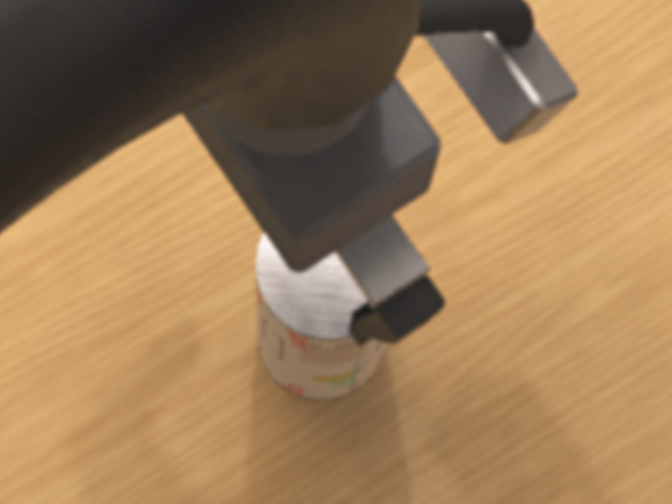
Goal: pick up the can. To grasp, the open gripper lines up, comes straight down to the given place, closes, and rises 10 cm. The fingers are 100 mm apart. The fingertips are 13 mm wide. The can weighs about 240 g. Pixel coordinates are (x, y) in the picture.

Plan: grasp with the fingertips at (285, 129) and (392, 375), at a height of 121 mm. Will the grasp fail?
No.
